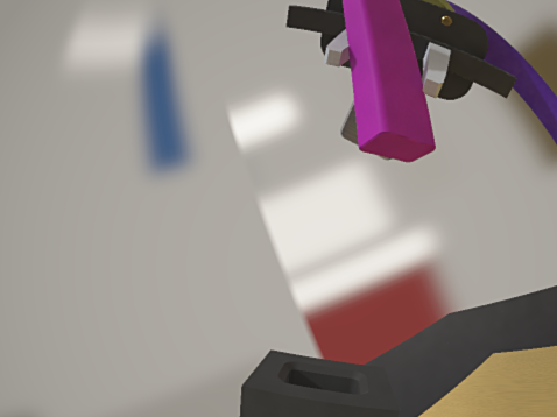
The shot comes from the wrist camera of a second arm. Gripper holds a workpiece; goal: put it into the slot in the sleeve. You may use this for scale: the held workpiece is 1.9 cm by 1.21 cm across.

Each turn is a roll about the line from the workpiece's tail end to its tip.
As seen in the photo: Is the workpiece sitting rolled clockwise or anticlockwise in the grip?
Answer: clockwise
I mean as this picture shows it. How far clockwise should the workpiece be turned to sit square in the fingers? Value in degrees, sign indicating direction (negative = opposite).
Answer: -28
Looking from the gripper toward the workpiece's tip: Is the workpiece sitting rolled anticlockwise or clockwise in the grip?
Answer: anticlockwise
